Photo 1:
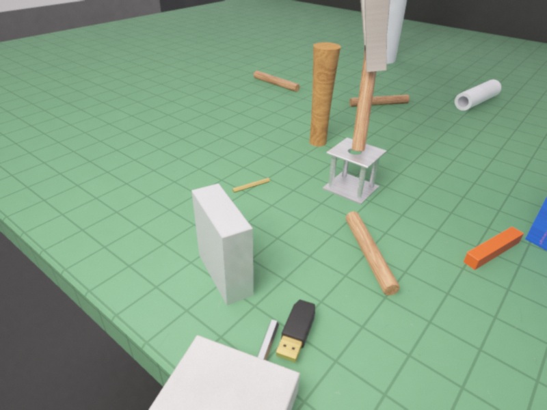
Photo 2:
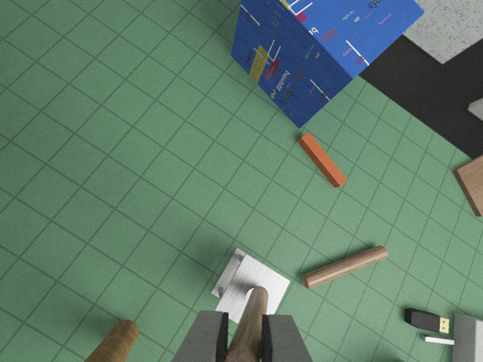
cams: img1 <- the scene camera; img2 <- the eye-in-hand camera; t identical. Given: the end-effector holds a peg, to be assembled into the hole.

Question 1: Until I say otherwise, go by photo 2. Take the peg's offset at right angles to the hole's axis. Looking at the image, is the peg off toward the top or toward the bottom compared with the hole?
It's off toward the top of the image.
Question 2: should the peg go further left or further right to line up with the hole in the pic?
further left
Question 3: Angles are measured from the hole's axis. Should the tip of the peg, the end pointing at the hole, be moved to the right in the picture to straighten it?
No
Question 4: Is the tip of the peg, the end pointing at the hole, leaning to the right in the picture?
Yes
